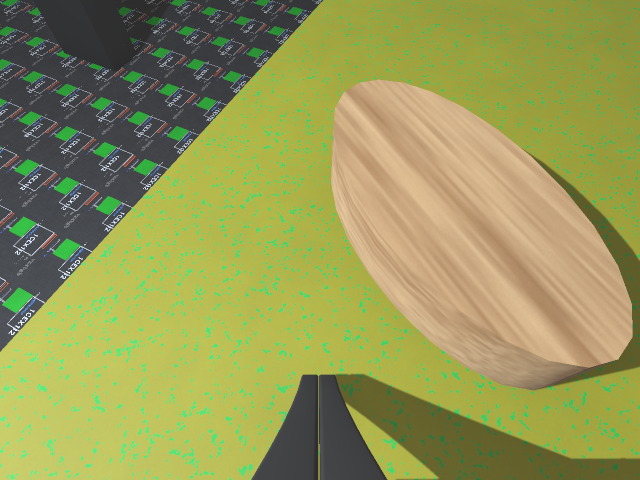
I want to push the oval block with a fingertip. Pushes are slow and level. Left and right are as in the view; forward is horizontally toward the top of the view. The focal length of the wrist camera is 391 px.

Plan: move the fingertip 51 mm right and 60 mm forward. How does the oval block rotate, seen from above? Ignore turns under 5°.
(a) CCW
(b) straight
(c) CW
b

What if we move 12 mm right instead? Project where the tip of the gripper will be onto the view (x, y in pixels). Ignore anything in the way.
(348, 379)

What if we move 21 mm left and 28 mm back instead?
(261, 459)
